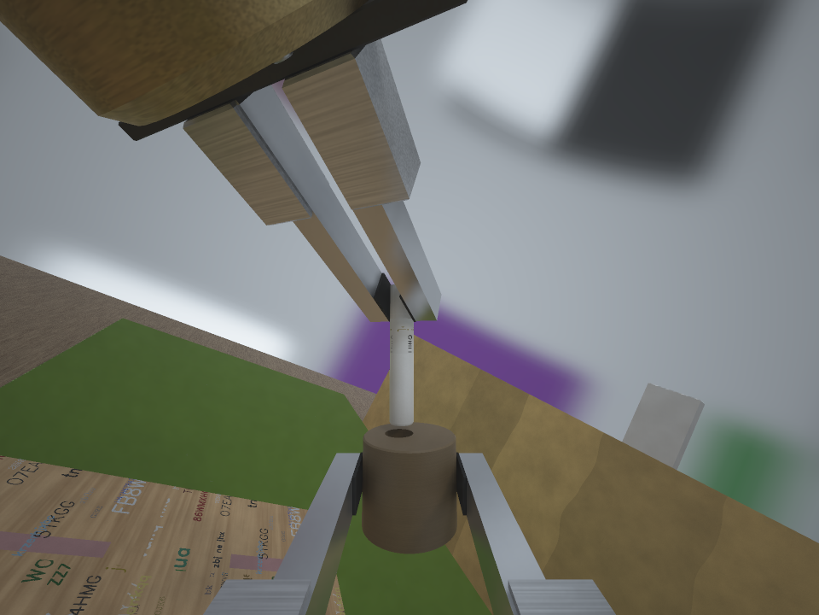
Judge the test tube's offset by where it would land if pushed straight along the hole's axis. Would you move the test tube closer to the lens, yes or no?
Yes
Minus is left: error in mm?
1.2 mm
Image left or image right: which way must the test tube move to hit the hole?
Image left
